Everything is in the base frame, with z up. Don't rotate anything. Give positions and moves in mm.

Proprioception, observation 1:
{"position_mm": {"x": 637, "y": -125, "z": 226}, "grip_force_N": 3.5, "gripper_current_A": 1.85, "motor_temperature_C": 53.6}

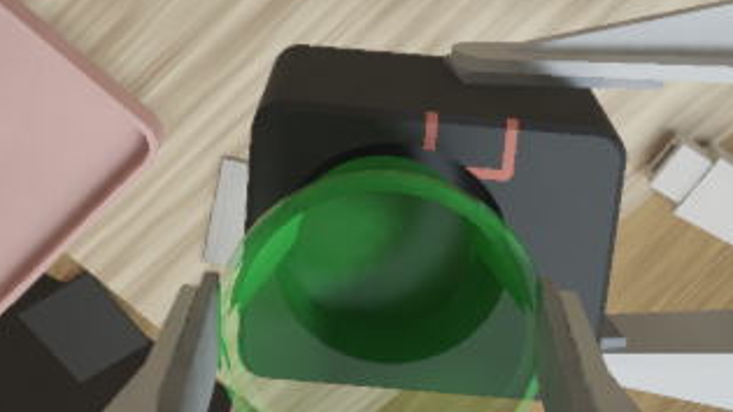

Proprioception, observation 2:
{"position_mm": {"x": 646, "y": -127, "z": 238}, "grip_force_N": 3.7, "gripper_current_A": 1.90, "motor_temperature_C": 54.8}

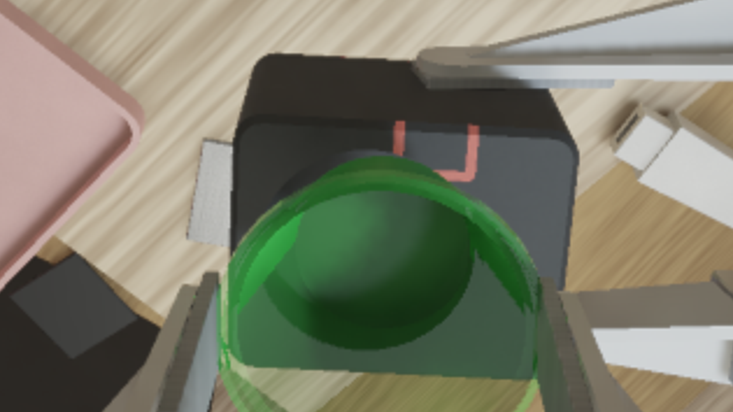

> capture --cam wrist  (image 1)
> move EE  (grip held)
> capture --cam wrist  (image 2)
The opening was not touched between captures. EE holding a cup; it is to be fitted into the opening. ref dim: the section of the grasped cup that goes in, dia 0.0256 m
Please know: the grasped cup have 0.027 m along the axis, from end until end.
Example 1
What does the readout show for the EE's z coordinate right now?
238 mm
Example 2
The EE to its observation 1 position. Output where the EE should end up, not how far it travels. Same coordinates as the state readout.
{"x": 637, "y": -125, "z": 226}
